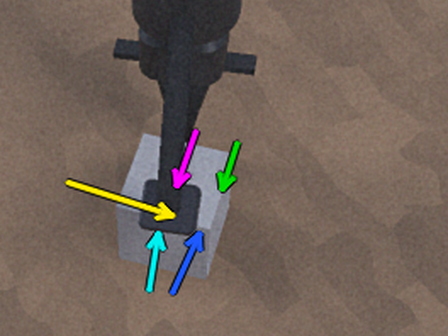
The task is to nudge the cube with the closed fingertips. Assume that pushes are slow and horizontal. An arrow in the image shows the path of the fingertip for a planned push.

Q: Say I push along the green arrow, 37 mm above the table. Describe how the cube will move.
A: It slides, and turns clockwise by about 15° (seen from above).
